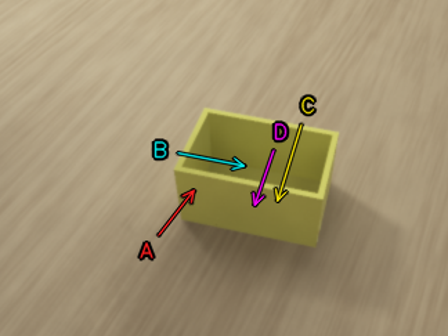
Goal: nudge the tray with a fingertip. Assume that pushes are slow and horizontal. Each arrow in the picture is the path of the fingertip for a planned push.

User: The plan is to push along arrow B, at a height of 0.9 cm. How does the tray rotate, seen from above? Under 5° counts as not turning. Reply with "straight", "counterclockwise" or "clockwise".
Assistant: clockwise
